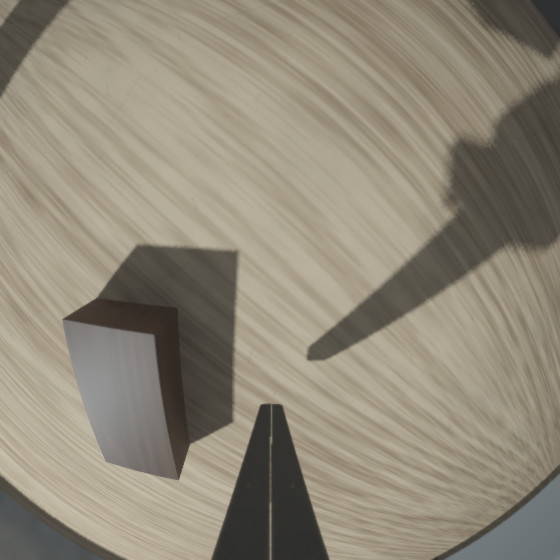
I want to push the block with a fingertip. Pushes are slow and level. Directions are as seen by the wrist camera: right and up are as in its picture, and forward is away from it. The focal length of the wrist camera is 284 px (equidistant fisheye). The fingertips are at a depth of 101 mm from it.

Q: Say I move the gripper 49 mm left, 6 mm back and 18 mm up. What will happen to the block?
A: It slides, and turns counterclockwise by about 20° (seen from above).
